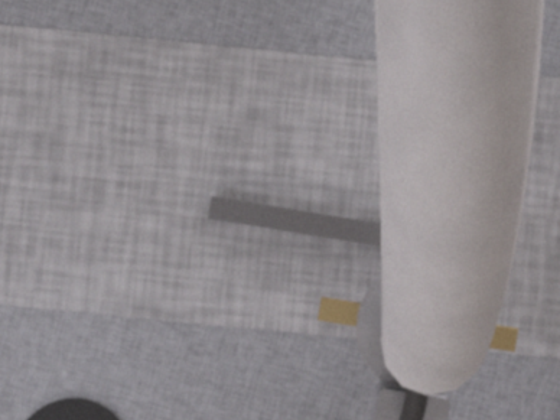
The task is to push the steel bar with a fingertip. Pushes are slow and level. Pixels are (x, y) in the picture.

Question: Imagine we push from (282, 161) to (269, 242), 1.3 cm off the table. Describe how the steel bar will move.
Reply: It slides, and turns counterclockwise by about 20° (seen from above).
